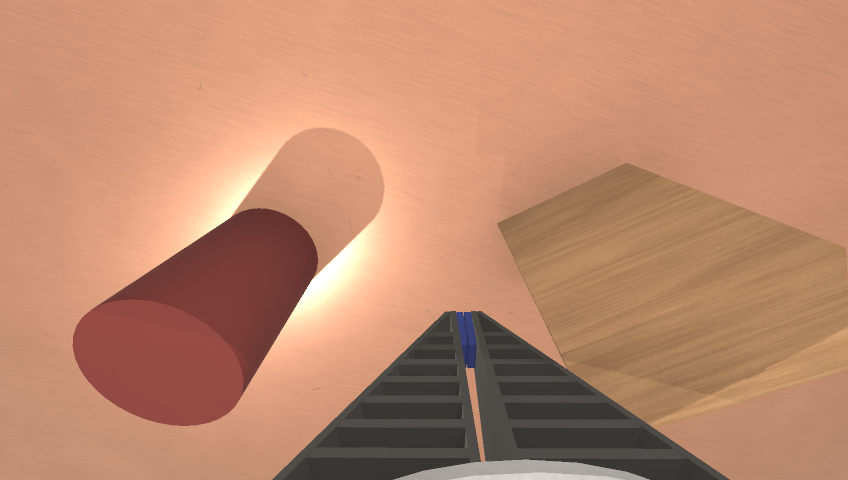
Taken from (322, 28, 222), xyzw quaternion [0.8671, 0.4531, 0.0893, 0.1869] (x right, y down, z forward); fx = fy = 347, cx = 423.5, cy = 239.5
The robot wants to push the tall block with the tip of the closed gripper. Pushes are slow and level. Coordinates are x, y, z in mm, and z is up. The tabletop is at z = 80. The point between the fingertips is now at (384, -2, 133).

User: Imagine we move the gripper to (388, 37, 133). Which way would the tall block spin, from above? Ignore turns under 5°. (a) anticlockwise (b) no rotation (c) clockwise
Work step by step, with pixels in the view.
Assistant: The push goes from (462, 323) to (582, 271).
In the view, it goes mostly right.
The center of mass is at (617, 272). Projected to the push's height, it's at (637, 292).
The push's line passes above the center of mass.
Pushing right, above the center of mass, turns it clockwise.
Answer: c
